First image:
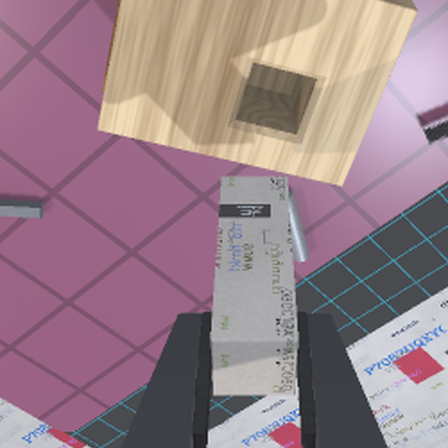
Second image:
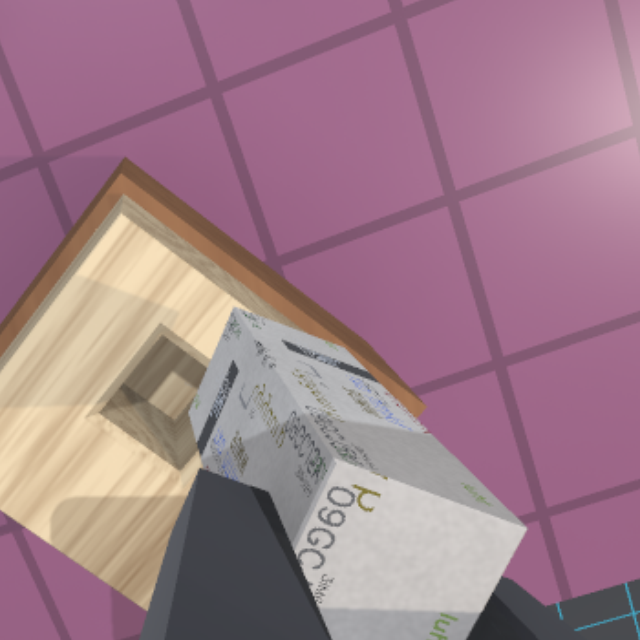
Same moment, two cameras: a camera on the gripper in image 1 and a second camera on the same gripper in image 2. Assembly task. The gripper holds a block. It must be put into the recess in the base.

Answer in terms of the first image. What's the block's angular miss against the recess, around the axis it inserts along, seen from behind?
16 degrees counterclockwise
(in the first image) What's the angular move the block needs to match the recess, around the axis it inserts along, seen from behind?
16 degrees clockwise
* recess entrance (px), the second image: x=171, y=408
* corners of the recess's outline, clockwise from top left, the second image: x=162, y=337, x=246, y=399, x=180, y=476, x=98, y=417
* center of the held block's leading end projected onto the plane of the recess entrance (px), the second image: x=245, y=335
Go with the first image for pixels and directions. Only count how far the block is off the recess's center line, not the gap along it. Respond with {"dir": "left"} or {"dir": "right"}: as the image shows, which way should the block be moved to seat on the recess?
{"dir": "right"}
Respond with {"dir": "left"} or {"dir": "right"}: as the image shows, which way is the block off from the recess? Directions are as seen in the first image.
{"dir": "left"}
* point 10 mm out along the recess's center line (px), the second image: x=173, y=428
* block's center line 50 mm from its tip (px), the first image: x=254, y=339
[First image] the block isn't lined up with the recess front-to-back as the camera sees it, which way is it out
back, away from the camera
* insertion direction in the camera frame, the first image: [-0.03, -0.56, 0.83]
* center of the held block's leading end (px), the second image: x=264, y=379
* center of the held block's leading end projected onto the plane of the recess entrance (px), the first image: x=252, y=154
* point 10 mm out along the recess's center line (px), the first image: x=277, y=118
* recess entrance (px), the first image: x=276, y=102
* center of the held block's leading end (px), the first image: x=254, y=201
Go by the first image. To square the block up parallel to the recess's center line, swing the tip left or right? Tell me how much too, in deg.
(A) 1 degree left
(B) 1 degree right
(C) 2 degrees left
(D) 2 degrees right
C
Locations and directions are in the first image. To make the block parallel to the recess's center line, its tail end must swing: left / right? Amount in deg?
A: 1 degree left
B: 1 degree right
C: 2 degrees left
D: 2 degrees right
D
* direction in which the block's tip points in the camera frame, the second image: [0.02, -0.24, 0.97]
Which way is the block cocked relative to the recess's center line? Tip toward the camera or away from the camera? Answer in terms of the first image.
toward
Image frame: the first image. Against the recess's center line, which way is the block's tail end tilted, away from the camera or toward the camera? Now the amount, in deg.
away, 2 degrees
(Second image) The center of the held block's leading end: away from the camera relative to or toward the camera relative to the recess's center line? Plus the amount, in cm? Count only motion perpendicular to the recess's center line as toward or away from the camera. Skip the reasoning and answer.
toward, 1.0 cm
